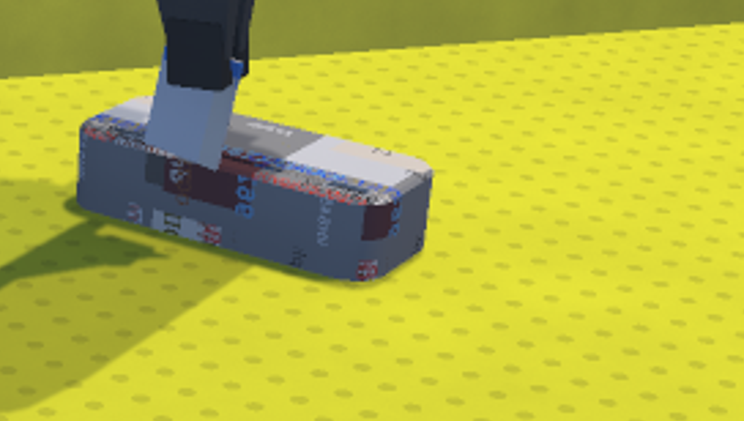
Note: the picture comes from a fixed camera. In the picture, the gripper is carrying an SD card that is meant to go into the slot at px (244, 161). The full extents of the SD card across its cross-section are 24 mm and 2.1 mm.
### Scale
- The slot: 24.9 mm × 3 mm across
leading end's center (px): (180, 156)
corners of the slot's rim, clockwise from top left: (205, 153), (210, 150), (284, 169), (279, 172)
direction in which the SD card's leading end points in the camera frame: [-0.22, 0.83, 0.51]
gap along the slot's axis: 3.6 mm
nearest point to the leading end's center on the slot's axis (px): (245, 149)
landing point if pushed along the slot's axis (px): (179, 168)
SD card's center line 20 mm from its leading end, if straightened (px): (185, 88)

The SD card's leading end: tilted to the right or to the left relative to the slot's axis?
left

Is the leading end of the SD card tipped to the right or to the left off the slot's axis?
left

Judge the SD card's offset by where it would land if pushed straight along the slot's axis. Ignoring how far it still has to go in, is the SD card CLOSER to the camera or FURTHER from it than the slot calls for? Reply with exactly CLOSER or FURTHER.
CLOSER
